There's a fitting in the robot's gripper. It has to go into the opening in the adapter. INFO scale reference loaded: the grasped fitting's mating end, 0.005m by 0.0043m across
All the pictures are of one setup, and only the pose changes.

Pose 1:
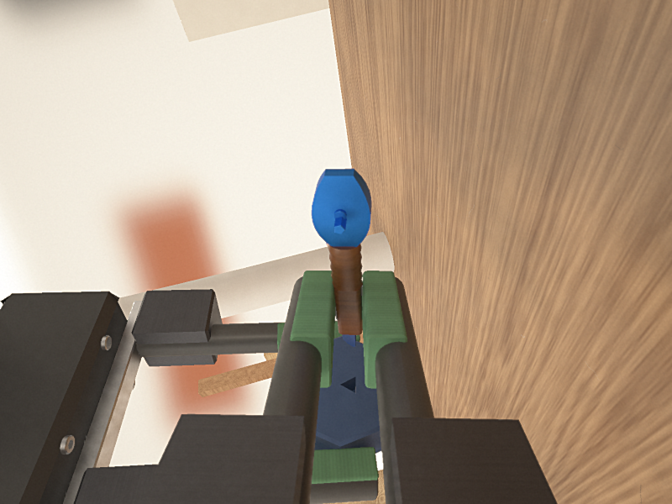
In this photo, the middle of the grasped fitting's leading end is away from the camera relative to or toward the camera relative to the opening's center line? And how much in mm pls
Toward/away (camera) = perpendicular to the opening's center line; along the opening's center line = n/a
Away, 7.1 mm

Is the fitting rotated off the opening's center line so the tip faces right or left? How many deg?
Right, 3°
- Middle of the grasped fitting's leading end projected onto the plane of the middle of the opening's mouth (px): [351, 366]
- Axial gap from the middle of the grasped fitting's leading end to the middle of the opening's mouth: 13.7 mm

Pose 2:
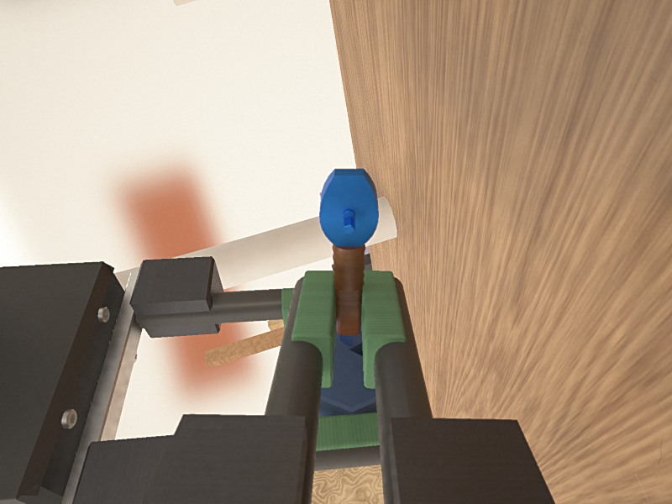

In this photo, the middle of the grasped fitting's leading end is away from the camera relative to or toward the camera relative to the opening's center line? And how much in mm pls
Away, 1.6 mm

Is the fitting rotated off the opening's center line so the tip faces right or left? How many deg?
Left, 1°

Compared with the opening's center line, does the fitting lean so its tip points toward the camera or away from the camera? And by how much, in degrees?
Toward, 4°
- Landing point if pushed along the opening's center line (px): [348, 344]
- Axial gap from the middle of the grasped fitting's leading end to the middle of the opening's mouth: 0.7 mm

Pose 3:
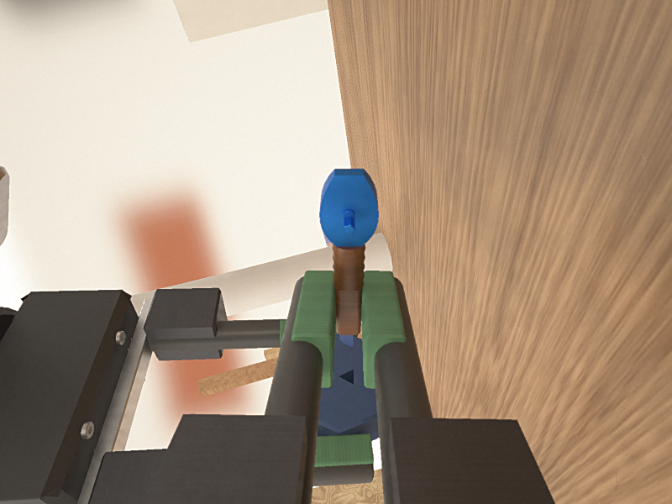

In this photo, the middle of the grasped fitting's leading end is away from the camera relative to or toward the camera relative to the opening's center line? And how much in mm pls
0.0 mm

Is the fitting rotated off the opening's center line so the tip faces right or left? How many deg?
0°

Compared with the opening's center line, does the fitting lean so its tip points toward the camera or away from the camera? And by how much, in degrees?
0°
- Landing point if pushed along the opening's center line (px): [348, 376]
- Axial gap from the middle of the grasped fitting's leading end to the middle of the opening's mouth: 21.0 mm

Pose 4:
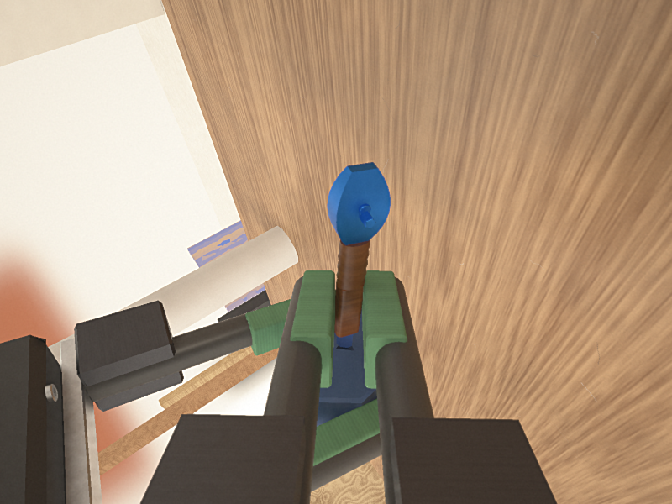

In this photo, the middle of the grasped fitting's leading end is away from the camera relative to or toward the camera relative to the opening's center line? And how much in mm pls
Toward, 1.4 mm

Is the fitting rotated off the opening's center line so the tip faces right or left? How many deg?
Left, 2°

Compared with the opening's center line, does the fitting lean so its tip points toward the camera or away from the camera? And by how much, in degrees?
Toward, 2°
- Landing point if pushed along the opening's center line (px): [344, 348]
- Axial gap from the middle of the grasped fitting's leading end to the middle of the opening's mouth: 1.8 mm

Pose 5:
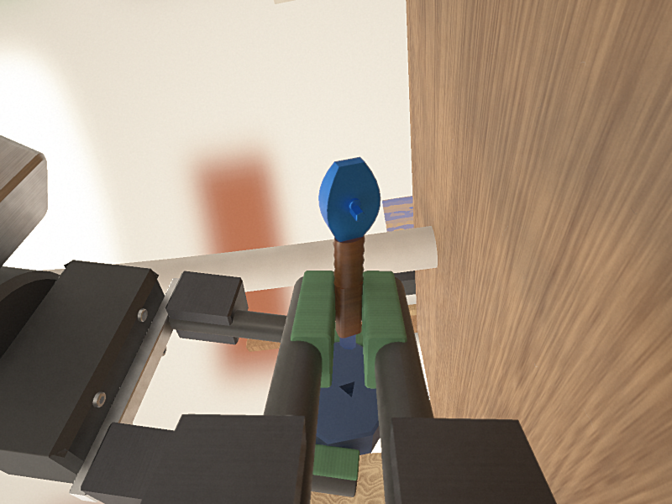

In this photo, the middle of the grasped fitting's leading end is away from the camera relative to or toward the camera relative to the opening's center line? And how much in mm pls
Away, 3.0 mm

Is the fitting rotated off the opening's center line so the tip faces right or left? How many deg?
Left, 1°

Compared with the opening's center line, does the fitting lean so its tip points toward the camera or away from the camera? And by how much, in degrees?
Toward, 8°
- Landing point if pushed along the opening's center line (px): [349, 380]
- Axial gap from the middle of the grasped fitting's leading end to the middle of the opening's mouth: 23.8 mm
